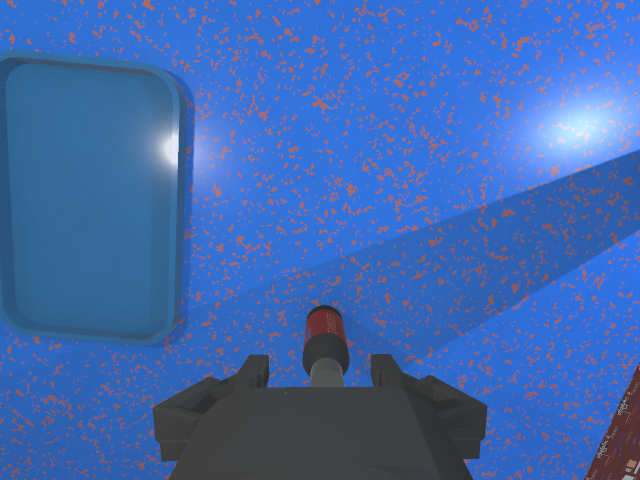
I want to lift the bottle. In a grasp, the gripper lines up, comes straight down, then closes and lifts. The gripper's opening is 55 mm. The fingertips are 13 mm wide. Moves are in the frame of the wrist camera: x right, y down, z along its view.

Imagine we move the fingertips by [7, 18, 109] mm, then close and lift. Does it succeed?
No
